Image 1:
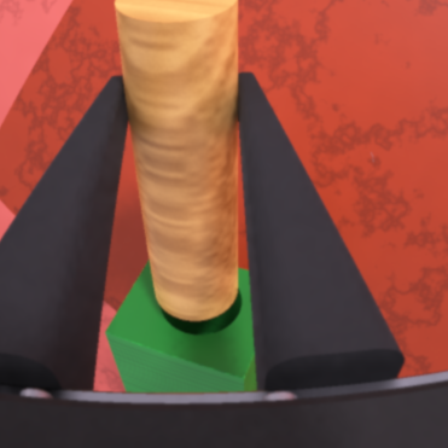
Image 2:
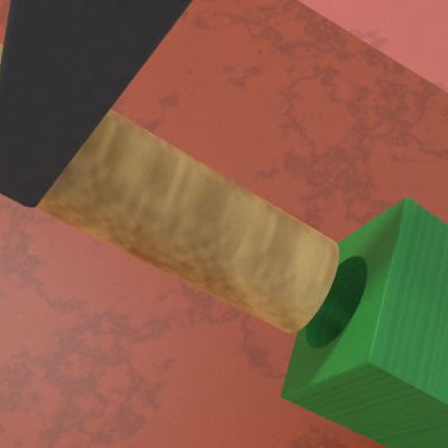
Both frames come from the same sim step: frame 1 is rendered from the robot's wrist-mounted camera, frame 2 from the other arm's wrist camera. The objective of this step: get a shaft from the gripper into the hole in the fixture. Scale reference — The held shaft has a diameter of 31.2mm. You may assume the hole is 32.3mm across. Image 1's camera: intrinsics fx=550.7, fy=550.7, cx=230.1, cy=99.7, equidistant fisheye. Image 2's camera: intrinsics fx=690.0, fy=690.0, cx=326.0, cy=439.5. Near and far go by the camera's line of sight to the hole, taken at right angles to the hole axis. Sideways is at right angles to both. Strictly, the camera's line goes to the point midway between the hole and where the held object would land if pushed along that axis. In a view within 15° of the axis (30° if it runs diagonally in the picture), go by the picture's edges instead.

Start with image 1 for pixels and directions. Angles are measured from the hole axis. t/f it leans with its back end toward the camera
false
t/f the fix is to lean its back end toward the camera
true
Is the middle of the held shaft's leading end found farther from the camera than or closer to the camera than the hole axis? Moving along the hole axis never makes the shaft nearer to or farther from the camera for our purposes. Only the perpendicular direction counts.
closer
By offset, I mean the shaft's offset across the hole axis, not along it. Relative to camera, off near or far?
Near
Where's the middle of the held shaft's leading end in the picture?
(196, 287)
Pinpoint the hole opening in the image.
(200, 300)
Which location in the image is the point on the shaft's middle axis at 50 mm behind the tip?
(188, 189)
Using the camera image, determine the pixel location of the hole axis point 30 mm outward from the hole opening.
(196, 252)
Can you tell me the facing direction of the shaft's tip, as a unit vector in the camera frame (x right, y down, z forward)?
[0.01, 0.84, 0.54]
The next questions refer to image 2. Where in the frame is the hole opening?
(335, 302)
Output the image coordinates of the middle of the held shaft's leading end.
(309, 286)
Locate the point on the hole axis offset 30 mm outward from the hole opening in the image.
(254, 256)
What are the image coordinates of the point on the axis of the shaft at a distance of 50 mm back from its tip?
(158, 205)
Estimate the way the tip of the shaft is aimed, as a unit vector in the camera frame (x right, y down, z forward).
[0.82, 0.35, 0.46]
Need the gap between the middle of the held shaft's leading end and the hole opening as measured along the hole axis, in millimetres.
10.9 mm
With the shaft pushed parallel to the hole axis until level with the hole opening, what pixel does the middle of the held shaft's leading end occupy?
(337, 302)
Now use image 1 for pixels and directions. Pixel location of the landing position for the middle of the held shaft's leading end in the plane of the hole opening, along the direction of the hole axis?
(197, 303)
